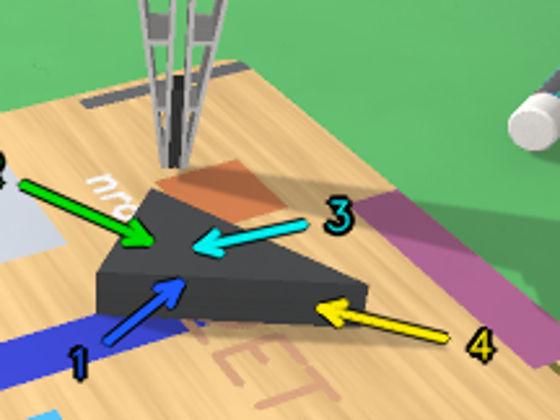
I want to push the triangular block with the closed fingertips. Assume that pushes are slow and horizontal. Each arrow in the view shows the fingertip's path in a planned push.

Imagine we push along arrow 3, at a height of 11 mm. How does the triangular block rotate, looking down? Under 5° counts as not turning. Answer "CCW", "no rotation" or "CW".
CCW

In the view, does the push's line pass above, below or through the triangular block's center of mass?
Above it

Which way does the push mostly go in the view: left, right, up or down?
left
